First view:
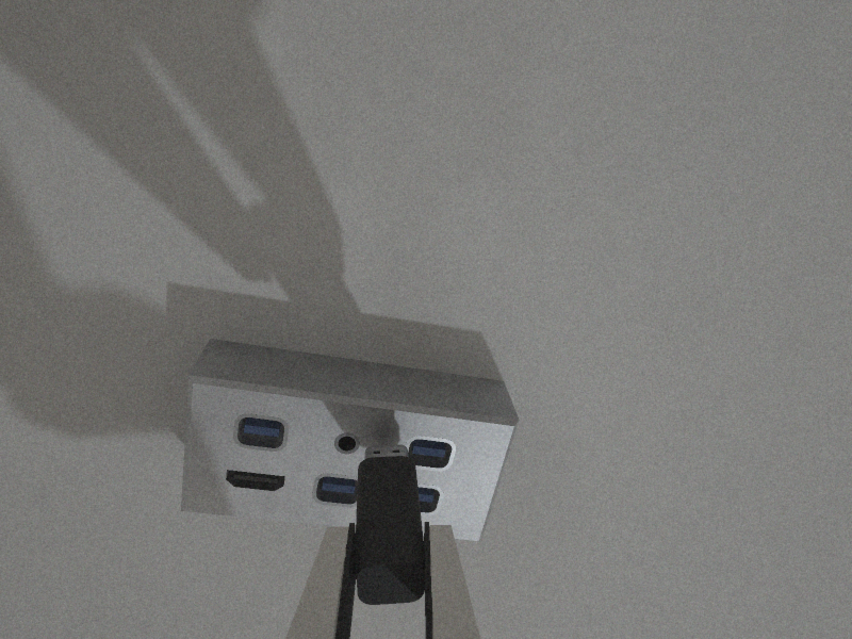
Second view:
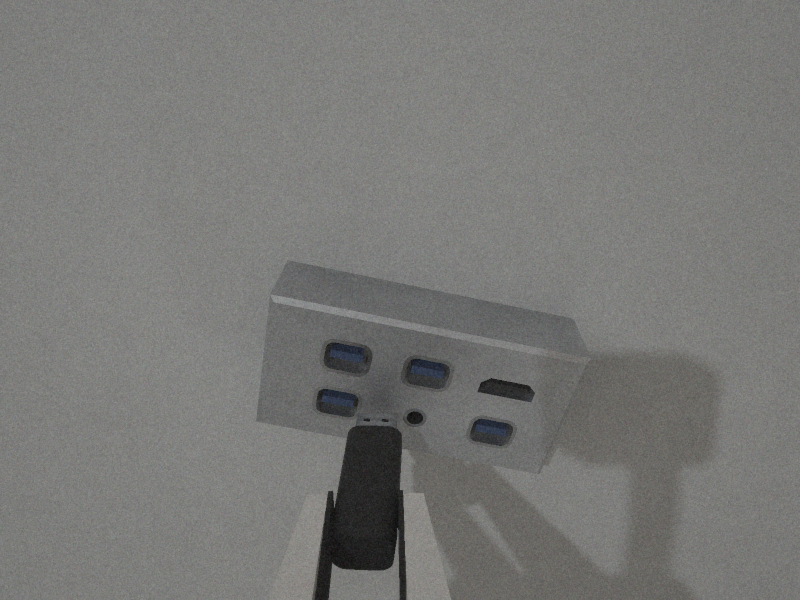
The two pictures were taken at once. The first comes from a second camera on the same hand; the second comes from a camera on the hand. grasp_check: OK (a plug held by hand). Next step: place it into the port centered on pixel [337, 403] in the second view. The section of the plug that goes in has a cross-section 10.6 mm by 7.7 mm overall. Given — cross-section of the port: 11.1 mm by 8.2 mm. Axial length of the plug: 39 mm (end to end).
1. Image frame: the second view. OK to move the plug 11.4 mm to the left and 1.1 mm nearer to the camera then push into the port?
Not yet. Turn the plug 12° clockwise, as seen from its back end. Then make that move, and guide it straight in.
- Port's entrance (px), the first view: [429, 453]
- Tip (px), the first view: [386, 457]
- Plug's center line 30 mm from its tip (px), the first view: [389, 547]
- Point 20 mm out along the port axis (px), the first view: [436, 506]
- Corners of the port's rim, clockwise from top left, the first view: [411, 437], [453, 443], [446, 469], [405, 464]
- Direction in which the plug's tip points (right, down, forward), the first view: [-0.08, -0.40, 0.91]
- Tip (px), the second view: [377, 423]
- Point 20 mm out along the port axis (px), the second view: [325, 456]
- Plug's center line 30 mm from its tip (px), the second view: [366, 516]
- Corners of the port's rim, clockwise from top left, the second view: [318, 387], [360, 395], [354, 418], [314, 410]
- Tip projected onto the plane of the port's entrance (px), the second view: [378, 412]
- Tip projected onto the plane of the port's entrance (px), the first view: [386, 446]
